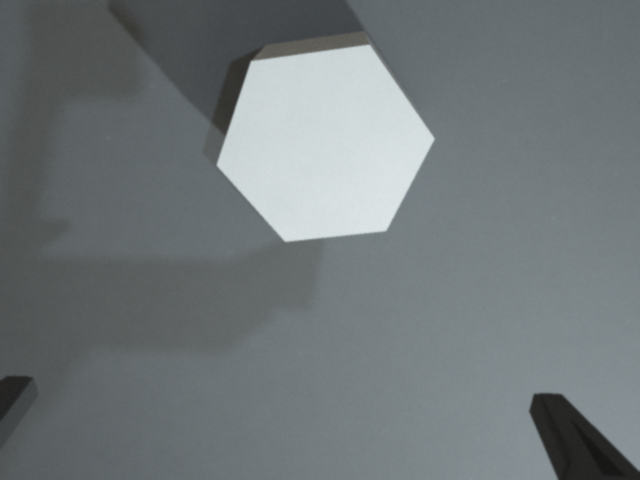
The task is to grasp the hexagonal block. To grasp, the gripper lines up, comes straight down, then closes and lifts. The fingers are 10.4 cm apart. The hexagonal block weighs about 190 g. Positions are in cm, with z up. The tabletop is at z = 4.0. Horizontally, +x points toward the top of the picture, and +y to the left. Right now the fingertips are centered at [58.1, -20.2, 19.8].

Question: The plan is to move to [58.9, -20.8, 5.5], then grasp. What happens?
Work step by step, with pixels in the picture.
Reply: Open fingertips: [211, 144] and [444, 149]
Their height above the table: 1.5 cm
Way in: clear.
The fingers overlap it by 2.9 cm from their tips.
Width at the pads: 8.0 cm
Once gripped, the pads press on it about 10° from head-on.
Weight: about 190 g
Center of mass: [324, 136], 0.9 cm horizontally from the middle of where it's gripped
The pads can hold that.
Answer: It's held firmly, and lifts cleanly.

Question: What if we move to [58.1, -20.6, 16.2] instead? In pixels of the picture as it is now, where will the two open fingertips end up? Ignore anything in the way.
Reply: [121, 289] and [504, 300]

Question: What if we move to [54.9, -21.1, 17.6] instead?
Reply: [140, 414] and [517, 427]

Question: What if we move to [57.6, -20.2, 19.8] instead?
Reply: [42, 402] and [526, 418]

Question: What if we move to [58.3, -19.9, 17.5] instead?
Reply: [72, 310] and [489, 323]
